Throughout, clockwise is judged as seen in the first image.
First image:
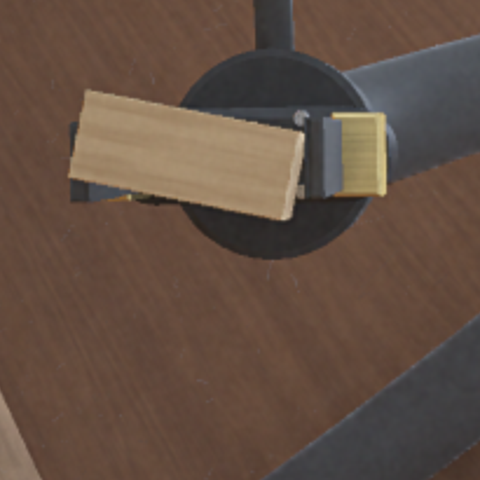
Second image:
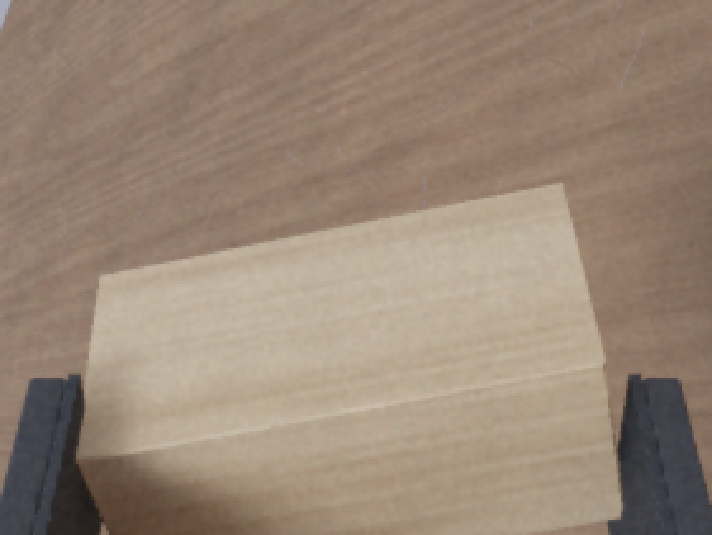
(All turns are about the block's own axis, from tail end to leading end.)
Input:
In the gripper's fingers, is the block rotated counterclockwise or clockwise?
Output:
Clockwise
